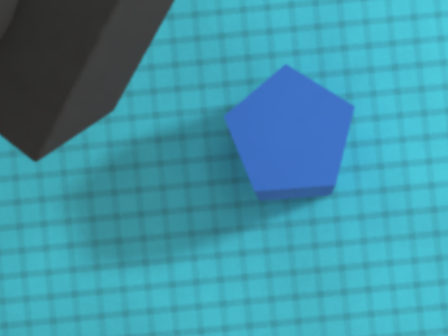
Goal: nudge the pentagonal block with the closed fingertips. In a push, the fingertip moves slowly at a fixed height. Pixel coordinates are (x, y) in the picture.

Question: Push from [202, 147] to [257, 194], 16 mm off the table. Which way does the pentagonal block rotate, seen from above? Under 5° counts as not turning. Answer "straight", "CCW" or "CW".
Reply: CCW
